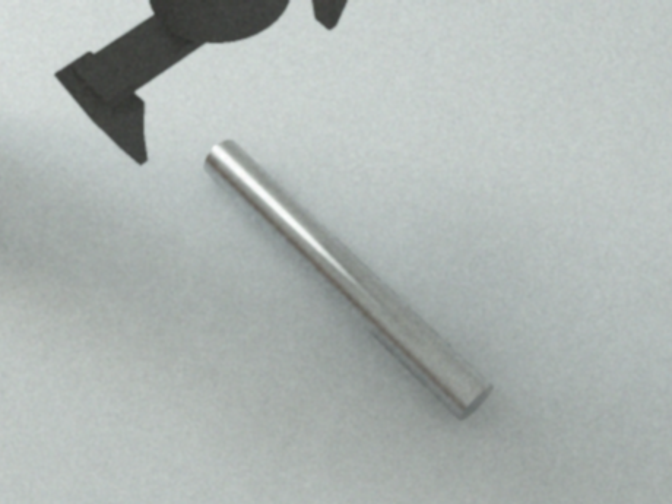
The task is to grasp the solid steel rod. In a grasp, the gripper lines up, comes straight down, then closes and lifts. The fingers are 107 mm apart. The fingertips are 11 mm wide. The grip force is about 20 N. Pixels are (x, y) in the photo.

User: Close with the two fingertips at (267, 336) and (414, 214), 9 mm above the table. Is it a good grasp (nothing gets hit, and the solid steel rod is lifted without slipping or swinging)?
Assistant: Yes.
